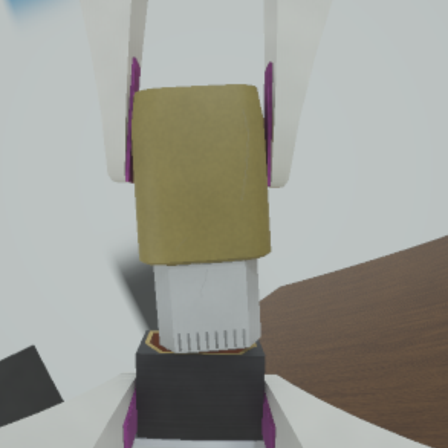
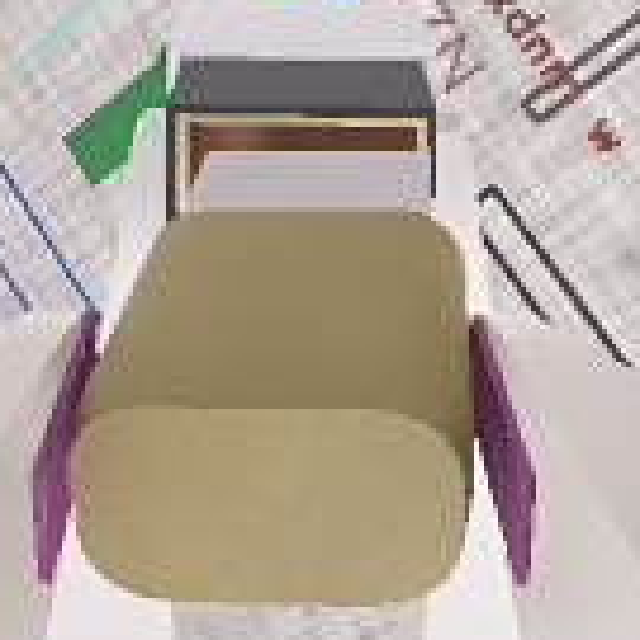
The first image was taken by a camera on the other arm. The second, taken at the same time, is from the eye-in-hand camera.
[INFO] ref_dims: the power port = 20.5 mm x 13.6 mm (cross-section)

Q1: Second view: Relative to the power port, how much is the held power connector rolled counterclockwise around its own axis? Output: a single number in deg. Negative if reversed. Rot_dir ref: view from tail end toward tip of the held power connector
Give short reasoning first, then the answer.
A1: Across its tip, its midline runs from (212, 216) to (432, 214)
Matched to the power port, that would run from (212, 211) to (432, 219)
So it's rolled about 3° counterclockwise
Answer: 3
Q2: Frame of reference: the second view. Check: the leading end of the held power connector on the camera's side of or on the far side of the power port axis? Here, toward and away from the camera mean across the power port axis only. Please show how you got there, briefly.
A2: The second view: tip at (322, 216), power port at (300, 196)
The first view: tip at (210, 340), power port at (200, 342)
Let g be the gap along the axis, d the offset away from the second view's camera, and s the offset to the right in the second view
s ≈ 1.9 mm
In the second view it looks 1.8 mm out along the axis: 0.32 g + 0.95 d - 0.02 s = 1.8
In the first view it looks 0.5 mm out along the axis: 0.96 g - 0.29 d + 0.01 s = 0.5
Solving: g = 1.0 mm, d = 1.6 mm
Answer: Far side
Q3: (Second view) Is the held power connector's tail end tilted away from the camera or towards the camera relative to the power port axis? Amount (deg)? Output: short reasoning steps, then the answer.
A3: If it were straight, the held power connector would be seen about 19° from end-on
It's seen about 22° from end-on
Its tail end leans 22 - 19 = 3° away from the camera, so its tip points towards the camera
Answer: 3 deg away
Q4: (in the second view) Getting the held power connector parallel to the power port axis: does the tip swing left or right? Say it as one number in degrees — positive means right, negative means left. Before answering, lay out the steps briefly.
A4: Tip at (322, 216)
30 mm back along its center line: (292, 370)
If it were straight, that would be at (327, 352)
The difference has a component of 35.7 px left
At about 14.25 px/mm, that's 35.7 / 14.25 = 2.5 mm
Its tail end leans asin(2.5 / 30) = 5° that way, so its tip points right
Answer: -5
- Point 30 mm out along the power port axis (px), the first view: (203, 194)
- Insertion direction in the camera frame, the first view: [-0.02, 1.00, -0.08]
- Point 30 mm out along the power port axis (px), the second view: (300, 327)
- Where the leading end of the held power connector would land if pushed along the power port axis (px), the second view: (321, 212)
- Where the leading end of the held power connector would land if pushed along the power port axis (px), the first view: (210, 345)
